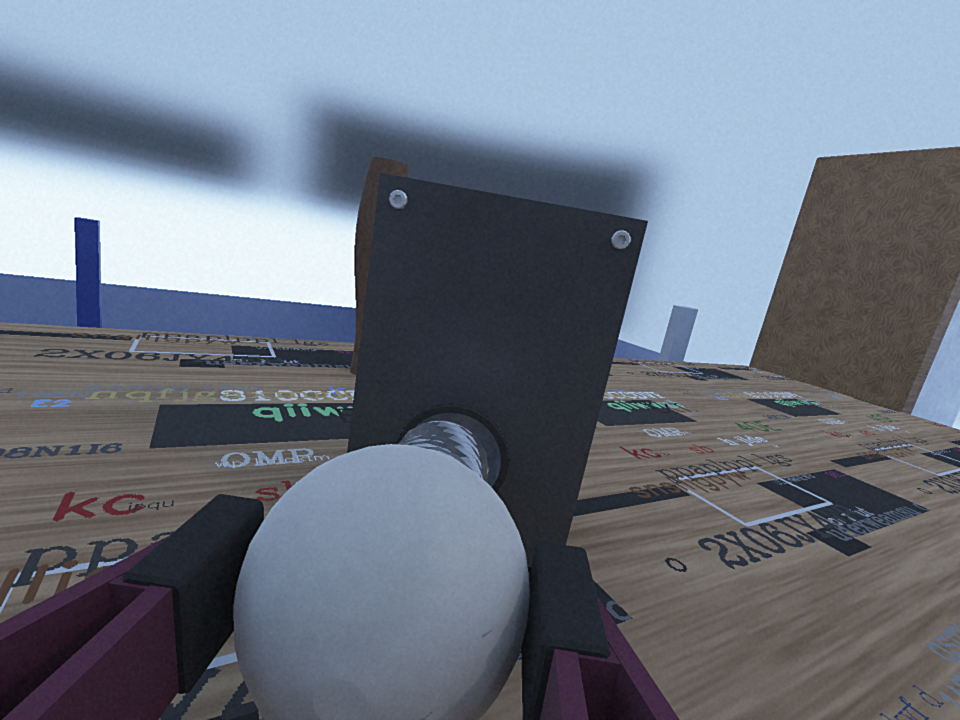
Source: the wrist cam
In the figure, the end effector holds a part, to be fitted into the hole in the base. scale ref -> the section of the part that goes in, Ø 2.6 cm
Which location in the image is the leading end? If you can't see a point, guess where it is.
(441, 464)
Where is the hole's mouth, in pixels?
(451, 459)
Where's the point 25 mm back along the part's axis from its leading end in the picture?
(424, 504)
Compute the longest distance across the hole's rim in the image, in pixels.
98
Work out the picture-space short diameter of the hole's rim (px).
90
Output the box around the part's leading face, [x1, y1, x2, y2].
[398, 422, 484, 505]
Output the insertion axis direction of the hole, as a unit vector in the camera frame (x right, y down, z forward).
[0.07, -0.23, 0.97]
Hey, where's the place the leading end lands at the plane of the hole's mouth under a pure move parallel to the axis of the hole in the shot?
(443, 458)
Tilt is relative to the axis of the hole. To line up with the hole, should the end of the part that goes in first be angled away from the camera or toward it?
toward
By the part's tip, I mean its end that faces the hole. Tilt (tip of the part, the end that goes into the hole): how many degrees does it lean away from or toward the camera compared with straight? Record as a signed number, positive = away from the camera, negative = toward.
4.9°
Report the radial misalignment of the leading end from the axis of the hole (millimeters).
2.3
